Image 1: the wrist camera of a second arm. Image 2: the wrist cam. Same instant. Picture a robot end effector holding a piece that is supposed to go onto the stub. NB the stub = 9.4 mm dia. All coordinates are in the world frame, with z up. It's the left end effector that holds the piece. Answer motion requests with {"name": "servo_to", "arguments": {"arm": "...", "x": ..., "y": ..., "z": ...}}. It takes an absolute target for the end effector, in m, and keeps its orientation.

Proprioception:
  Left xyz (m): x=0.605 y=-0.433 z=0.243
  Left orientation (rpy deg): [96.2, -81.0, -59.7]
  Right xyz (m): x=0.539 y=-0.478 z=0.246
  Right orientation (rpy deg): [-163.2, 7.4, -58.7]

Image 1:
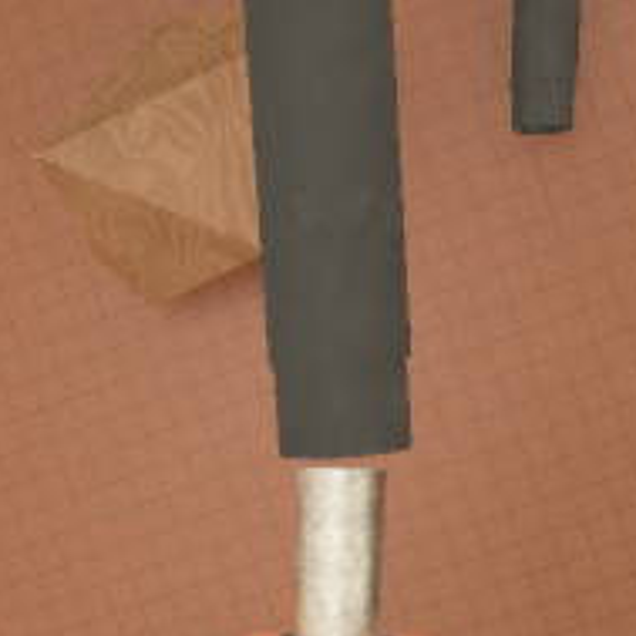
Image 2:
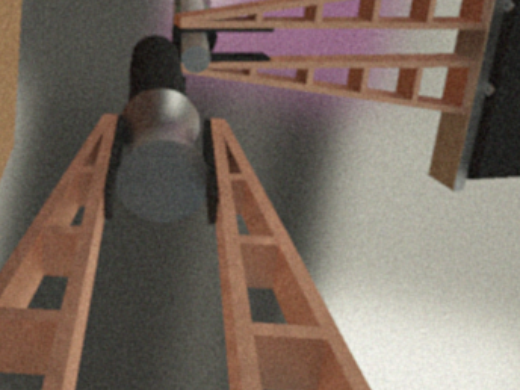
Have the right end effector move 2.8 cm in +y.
{"name": "servo_to", "arguments": {"arm": "right", "x": 0.539, "y": -0.450, "z": 0.246}}
